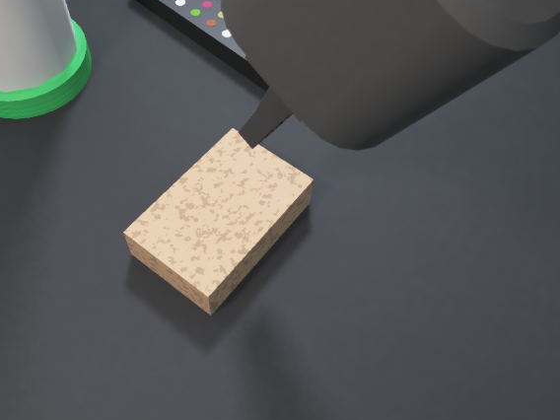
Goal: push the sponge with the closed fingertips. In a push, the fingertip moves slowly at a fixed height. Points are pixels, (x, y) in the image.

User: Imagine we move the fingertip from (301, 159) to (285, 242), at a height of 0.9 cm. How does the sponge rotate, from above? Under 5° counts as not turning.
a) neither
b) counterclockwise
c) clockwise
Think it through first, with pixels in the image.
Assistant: In the image, it goes mostly down.
The center of mass is at (222, 216).
The push's line passes right of the center of mass.
Pushing down, right of the center of mass, turns it clockwise.
Answer: c
